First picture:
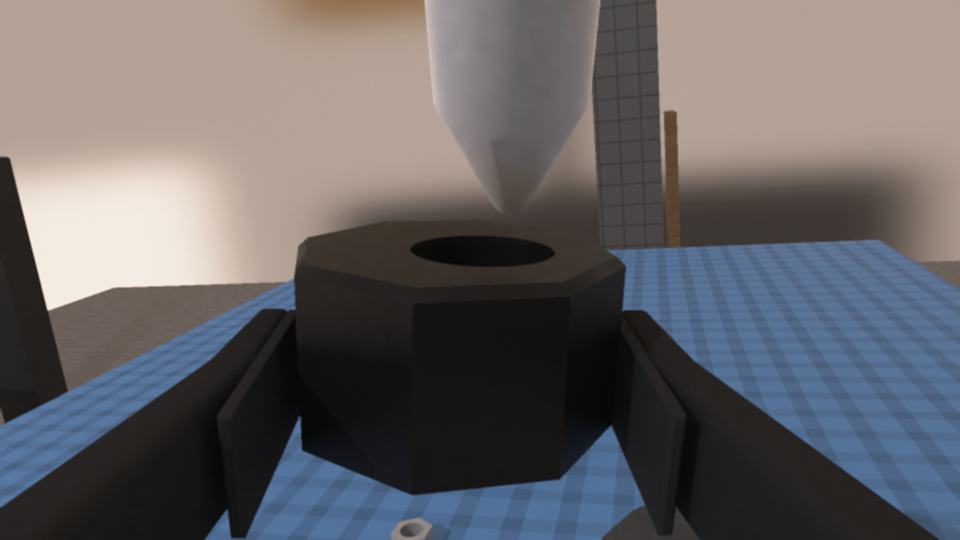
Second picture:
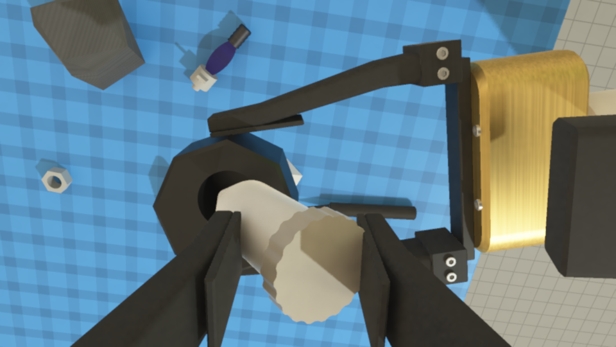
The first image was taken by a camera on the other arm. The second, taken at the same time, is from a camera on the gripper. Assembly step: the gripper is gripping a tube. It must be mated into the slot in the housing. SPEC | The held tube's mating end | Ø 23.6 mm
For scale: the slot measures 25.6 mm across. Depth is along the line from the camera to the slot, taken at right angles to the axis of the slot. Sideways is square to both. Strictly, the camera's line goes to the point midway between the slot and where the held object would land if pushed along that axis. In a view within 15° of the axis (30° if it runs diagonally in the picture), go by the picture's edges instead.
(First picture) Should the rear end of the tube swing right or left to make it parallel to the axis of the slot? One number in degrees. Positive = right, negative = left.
2
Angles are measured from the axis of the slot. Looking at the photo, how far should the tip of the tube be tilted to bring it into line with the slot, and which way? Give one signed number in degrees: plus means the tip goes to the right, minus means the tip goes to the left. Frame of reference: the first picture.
-2°
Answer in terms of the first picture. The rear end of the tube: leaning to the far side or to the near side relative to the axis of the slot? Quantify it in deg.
31° to the near side
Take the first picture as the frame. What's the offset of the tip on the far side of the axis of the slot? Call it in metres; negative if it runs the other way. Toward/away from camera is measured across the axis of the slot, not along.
-0.001
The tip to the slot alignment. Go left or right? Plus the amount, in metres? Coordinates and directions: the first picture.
0.005 m left
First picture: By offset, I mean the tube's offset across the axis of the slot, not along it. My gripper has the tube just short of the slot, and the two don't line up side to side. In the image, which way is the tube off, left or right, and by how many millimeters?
Right, 5 mm
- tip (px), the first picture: (510, 202)
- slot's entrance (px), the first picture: (482, 249)
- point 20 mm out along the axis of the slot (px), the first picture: (485, 134)
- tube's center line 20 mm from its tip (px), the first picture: (511, 100)
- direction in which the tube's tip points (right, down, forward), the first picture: [0.03, 0.70, 0.71]
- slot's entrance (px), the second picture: (228, 200)
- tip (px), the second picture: (225, 196)
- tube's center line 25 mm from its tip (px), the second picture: (252, 216)
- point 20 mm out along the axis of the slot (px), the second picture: (219, 218)
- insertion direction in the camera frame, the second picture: [-0.01, -0.27, 0.96]
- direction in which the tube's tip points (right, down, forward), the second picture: [-0.52, -0.23, 0.82]
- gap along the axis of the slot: 0.009 m
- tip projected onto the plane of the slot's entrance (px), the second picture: (228, 189)
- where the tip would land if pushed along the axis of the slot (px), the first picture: (508, 251)
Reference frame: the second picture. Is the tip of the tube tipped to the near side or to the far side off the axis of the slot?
far side
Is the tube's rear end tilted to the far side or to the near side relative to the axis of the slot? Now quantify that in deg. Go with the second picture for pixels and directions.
16° to the near side
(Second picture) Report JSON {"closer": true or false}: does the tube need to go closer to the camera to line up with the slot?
{"closer": false}
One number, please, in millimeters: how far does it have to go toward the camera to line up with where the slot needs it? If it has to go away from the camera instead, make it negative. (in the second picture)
-4 mm
